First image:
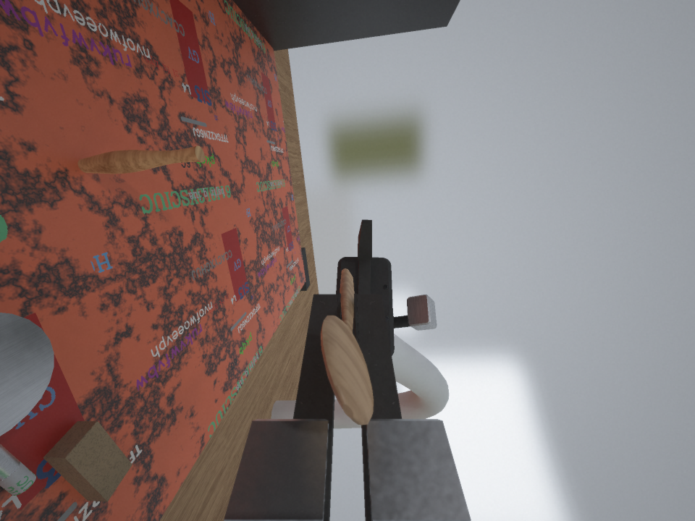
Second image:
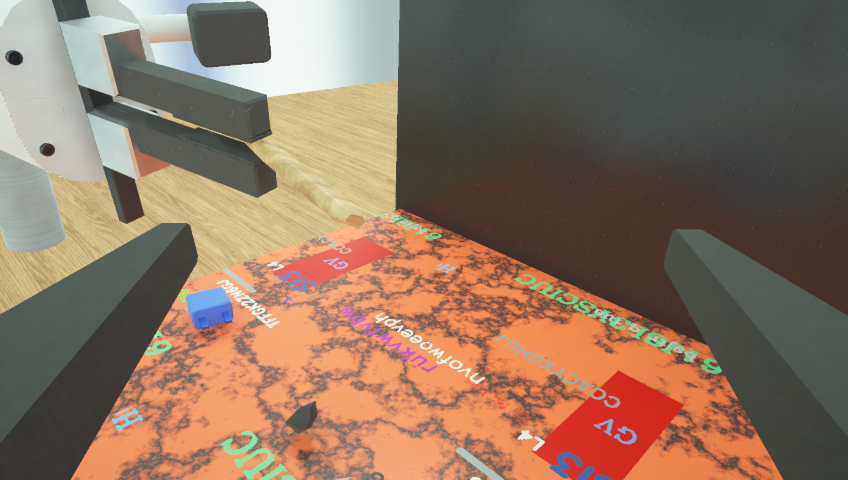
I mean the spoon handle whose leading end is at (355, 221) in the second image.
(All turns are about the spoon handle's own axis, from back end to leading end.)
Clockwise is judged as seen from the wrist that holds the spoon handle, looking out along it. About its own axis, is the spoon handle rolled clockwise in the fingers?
no
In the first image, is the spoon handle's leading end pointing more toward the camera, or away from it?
away
